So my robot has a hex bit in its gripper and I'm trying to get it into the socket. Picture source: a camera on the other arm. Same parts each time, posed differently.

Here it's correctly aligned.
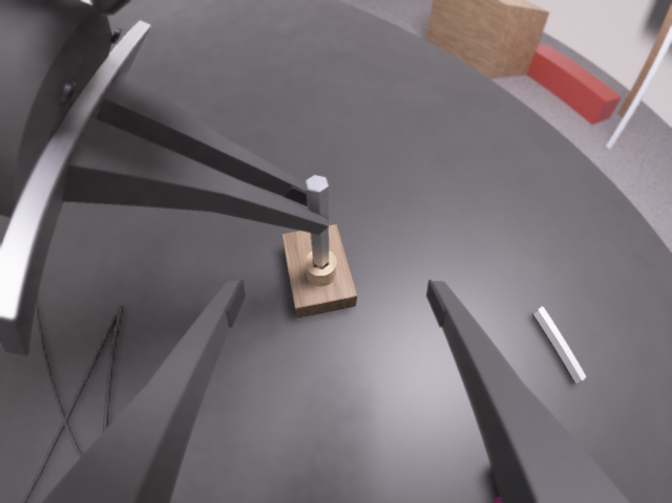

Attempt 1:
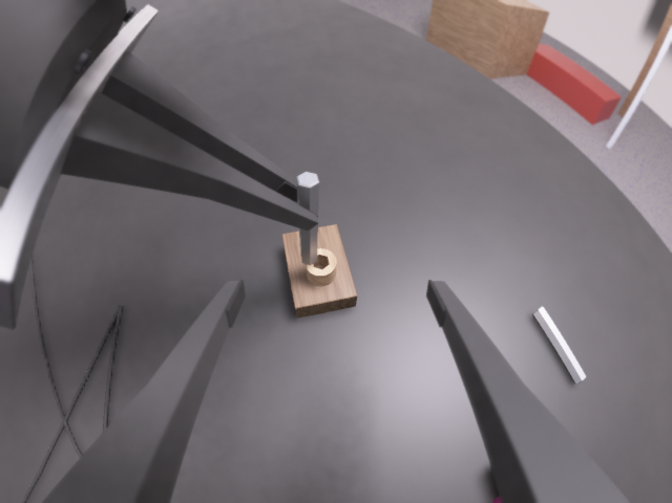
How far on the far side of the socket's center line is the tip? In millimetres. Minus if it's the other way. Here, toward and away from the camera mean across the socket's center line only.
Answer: 1.4
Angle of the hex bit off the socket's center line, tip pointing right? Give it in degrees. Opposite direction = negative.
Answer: -3
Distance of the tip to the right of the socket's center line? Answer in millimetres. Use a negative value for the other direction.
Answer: -5.4
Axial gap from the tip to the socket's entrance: 1.4 mm

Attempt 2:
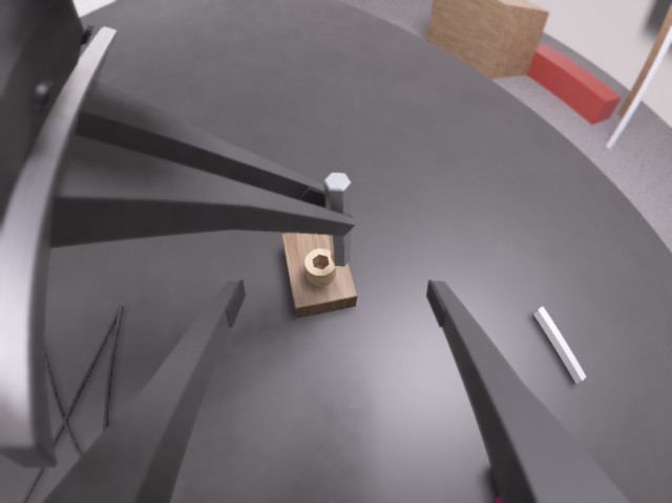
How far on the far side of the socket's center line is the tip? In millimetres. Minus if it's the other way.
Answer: -5.3
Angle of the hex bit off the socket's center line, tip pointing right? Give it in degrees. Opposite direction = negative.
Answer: 3
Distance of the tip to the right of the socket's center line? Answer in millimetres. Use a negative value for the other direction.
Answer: 8.9
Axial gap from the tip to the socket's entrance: 10.9 mm

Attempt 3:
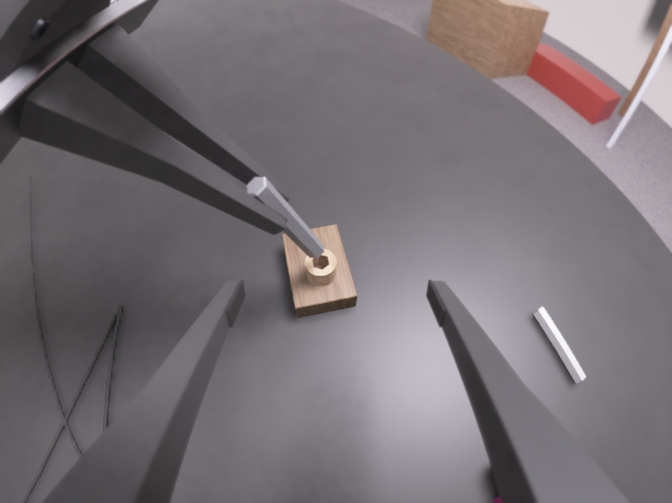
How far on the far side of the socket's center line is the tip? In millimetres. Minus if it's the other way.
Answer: -1.1
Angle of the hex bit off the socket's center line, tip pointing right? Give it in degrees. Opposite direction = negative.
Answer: 21
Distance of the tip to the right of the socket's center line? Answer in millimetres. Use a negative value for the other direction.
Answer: -1.6
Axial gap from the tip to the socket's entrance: 11.3 mm
